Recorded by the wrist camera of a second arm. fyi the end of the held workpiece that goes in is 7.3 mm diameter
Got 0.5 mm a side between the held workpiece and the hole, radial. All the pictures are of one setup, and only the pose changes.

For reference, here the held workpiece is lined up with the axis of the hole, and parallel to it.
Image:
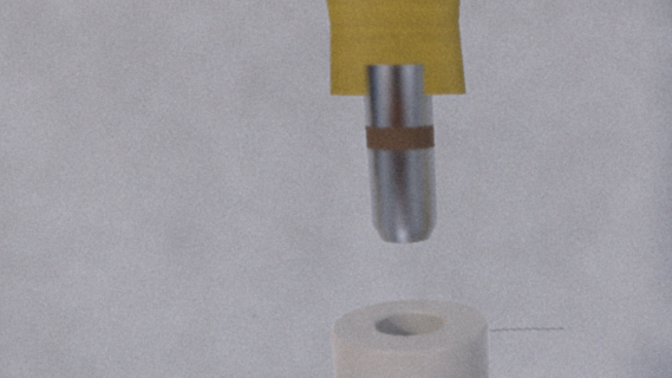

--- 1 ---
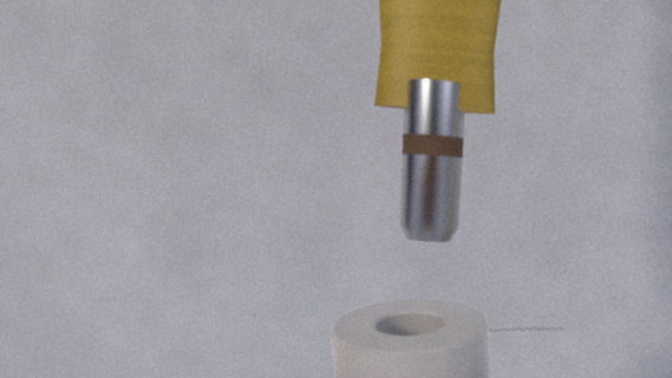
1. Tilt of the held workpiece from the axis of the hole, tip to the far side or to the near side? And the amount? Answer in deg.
near side, 8°
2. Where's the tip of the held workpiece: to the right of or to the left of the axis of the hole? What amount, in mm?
right, 2.7 mm
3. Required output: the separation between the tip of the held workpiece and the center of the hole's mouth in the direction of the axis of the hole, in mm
8.4 mm

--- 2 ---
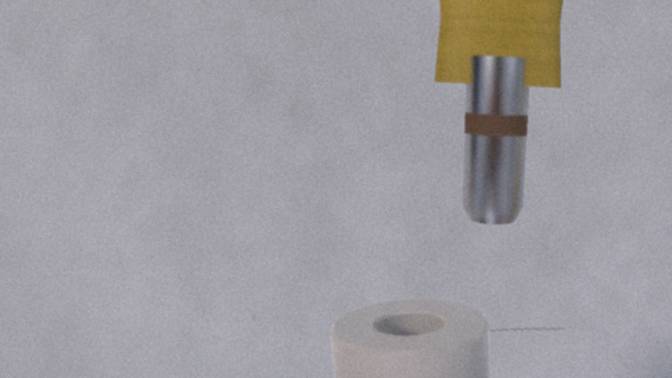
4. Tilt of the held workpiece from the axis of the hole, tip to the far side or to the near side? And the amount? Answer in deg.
near side, 1°
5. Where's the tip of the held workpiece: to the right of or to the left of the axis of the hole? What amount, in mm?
right, 10.3 mm
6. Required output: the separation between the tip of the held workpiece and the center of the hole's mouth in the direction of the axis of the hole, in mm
11.1 mm
